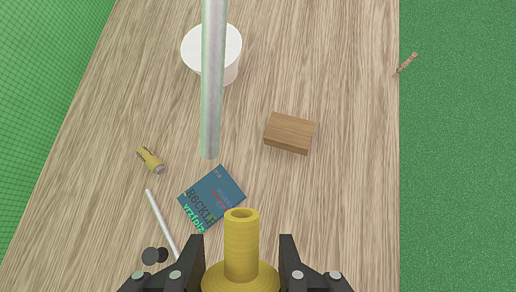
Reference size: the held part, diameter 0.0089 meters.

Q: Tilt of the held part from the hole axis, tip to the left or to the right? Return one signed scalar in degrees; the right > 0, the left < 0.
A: -3

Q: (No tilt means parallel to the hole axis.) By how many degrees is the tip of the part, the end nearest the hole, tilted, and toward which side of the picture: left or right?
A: 3° to the left

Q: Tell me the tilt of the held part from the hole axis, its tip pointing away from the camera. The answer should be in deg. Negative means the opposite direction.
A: 20

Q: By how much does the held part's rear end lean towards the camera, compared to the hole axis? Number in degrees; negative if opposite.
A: 20

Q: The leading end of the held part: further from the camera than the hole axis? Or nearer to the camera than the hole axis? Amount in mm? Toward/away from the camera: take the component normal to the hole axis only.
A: nearer, 1 mm
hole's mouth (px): x=241, y=213
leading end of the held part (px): x=209, y=154
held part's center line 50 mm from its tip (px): x=213, y=38
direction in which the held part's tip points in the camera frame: [-0.11, 0.87, 0.47]
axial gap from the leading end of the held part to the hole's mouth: 29 mm
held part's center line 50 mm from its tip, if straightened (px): x=209, y=39
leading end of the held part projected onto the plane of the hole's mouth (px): x=210, y=215
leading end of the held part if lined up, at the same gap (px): x=242, y=153
